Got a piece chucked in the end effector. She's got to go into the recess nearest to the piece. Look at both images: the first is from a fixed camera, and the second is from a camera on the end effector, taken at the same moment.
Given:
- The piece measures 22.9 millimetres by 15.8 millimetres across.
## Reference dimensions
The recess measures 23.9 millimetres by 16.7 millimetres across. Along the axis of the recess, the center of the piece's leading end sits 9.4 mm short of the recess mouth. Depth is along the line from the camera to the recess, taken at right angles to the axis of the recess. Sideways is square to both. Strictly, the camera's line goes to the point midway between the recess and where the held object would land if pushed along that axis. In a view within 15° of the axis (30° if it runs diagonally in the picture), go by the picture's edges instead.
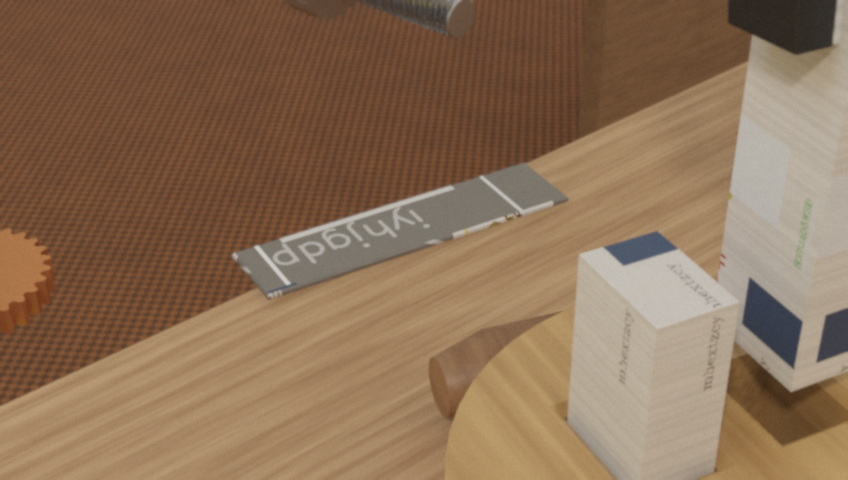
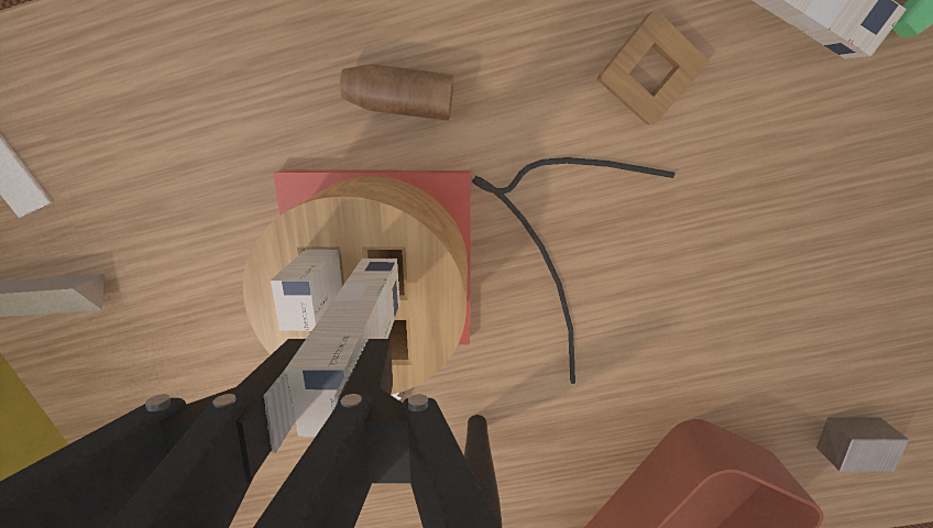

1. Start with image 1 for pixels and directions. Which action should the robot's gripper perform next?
It's lined up and straight, so slide it straight in.
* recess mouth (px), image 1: (778, 384)
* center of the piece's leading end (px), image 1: (784, 343)
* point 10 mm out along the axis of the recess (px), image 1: (786, 342)
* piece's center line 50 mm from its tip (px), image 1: (829, 99)
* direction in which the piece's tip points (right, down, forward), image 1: [0.00, 0.83, 0.56]
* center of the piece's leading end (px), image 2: (381, 281)
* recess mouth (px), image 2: (385, 274)
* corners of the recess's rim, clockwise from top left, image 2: (366, 250), (401, 251), (404, 296), (370, 296)
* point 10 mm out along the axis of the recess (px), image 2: (381, 282)
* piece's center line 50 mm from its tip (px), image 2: (353, 338)
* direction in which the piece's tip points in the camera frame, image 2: [0.01, -0.36, 0.93]
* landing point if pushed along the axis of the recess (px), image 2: (385, 273)
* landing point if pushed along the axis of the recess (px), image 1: (777, 383)
